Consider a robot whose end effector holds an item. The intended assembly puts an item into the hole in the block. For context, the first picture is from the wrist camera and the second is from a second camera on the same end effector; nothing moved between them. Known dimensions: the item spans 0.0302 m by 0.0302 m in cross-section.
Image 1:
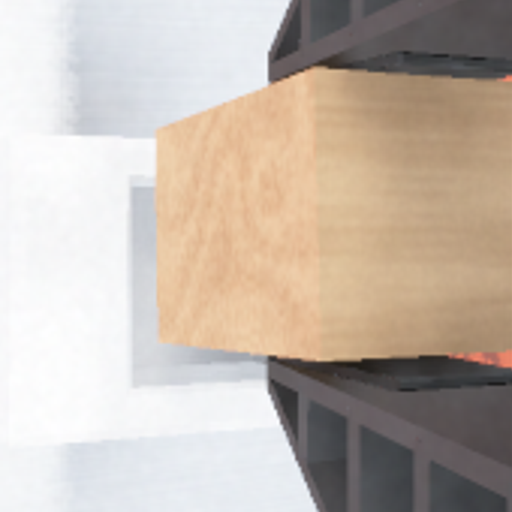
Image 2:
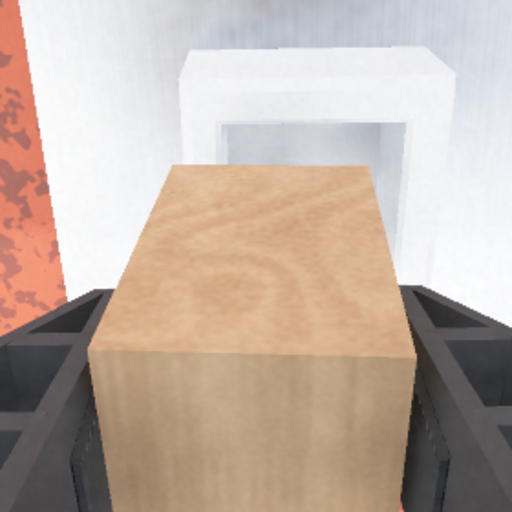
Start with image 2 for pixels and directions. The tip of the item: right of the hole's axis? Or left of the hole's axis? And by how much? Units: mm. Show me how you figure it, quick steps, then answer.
Tip at [270, 251], hole at [311, 210]
Gap along the axis ≈ 12.5 mm
Pushed straight in, it lands at [268, 219]
Its miss has a component of 44.1 px left
Scale that way ≈ 5.57 px/mm
Offset = 44.1 / 5.57 = 7.9 mm
Answer: 7.9 mm left

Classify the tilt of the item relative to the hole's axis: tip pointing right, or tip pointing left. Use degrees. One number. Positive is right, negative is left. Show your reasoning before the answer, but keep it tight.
Tip at [270, 251]
30 mm back along its center line: [260, 364]
If it were straight, that would be at [275, 363]
The difference has a component of 14.7 px left
At about 7.98 px/mm, that's 14.7 / 7.98 = 1.8 mm
Its tail end leans asin(1.8 / 30) = 3° that way, so its tip points right
Answer: 3
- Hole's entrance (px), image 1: [227, 283]
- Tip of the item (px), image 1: [252, 235]
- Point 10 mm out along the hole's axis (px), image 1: [255, 287]
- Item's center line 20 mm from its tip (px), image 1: [317, 228]
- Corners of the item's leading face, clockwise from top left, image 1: [154, 129], [339, 137], [344, 334], [157, 342]
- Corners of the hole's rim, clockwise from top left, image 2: [220, 126], [407, 123], [392, 285], [226, 287]
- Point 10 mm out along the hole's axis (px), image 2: [316, 235]
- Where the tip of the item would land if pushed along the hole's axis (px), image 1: [218, 234]
